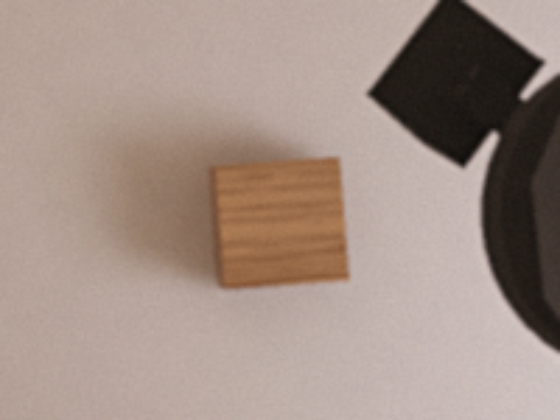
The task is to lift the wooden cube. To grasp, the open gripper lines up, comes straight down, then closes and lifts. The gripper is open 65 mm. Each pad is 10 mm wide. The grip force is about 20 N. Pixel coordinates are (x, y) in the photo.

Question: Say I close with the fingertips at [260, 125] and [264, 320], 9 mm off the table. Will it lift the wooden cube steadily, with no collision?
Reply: Yes
